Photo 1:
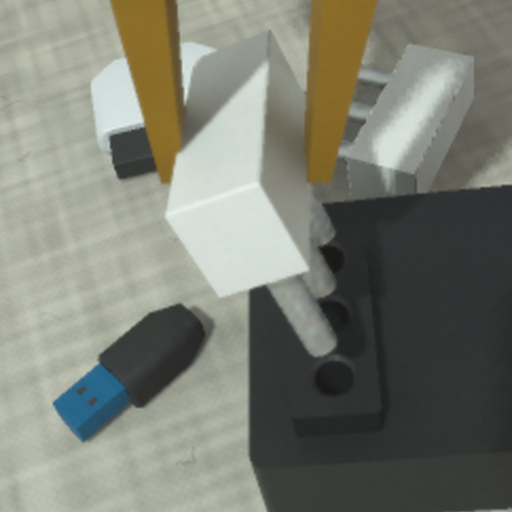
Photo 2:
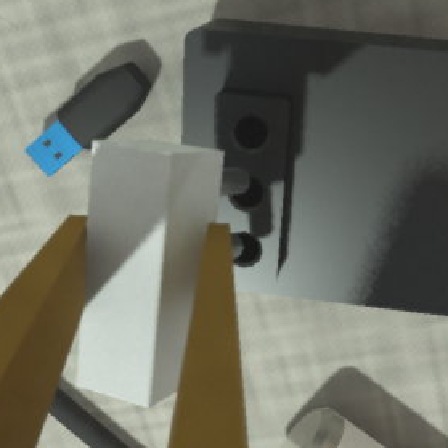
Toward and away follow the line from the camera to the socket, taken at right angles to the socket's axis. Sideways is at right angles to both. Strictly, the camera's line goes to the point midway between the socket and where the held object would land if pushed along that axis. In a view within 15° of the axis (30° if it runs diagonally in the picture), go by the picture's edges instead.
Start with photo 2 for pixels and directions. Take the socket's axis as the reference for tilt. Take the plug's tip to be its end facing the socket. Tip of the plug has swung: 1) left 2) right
2
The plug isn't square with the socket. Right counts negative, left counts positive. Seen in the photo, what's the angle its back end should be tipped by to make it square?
-20°
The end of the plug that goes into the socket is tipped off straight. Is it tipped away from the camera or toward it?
away
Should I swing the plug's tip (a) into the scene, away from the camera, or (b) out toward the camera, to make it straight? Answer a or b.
b
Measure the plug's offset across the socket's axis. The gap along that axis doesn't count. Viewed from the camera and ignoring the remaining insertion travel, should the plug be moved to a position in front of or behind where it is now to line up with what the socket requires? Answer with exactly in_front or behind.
in_front
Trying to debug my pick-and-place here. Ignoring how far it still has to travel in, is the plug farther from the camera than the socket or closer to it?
Farther
